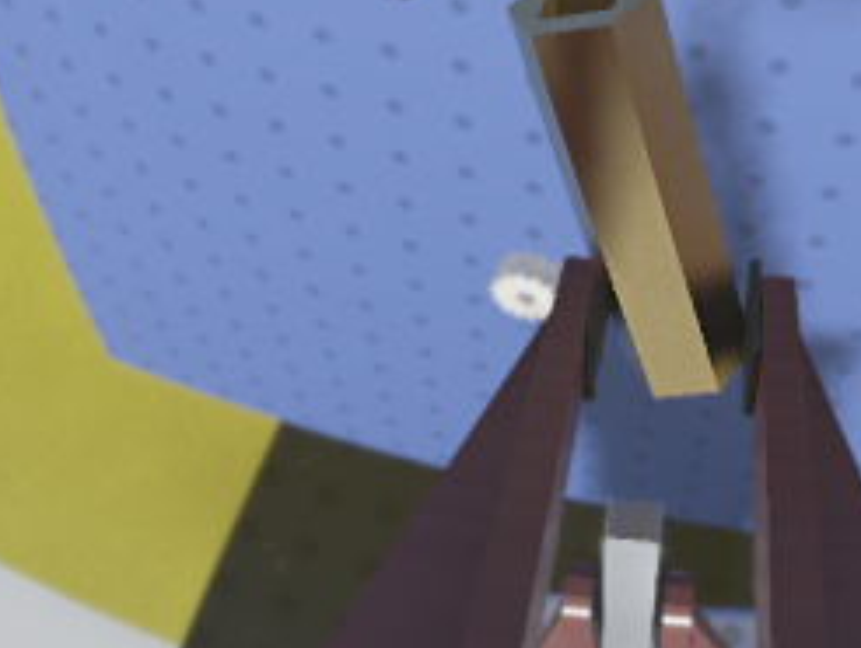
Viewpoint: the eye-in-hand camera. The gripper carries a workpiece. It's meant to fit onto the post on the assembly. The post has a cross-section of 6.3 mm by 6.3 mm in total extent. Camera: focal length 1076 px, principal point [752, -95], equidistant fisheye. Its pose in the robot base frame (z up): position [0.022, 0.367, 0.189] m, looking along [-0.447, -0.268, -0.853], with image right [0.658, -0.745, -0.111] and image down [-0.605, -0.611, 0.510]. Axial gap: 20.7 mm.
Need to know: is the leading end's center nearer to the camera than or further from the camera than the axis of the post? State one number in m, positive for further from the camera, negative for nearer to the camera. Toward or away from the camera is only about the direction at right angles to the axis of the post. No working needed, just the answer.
0.0086

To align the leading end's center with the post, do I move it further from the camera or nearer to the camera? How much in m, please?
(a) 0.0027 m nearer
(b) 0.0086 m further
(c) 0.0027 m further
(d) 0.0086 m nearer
d

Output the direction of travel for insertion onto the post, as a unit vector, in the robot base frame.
[-0.80, -0.59, 0.14]

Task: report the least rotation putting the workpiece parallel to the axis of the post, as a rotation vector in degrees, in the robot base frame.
[-3, 0, -16]

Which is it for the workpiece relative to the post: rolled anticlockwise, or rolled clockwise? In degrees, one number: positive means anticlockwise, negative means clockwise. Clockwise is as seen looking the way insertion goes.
0.0

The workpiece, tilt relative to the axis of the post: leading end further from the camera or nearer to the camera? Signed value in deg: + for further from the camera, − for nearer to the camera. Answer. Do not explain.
0.0

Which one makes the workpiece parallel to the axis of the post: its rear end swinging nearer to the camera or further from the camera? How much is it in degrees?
0.0°

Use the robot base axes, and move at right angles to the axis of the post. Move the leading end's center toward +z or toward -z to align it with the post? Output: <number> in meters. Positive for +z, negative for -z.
0.0090

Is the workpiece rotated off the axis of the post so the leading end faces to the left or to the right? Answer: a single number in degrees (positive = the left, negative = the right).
-16.3

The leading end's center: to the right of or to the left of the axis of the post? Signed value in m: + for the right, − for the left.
0.0047

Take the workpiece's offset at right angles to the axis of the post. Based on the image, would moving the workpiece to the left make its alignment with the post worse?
No
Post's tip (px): [634, 520]
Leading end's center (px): [690, 355]
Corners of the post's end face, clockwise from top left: [609, 496], [663, 501], [660, 545], [603, 539]
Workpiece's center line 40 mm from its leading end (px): [594, 43]
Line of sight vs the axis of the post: 33.8°
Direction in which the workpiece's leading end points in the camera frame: [0.18, 0.90, 0.39]
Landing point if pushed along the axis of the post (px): [678, 467]
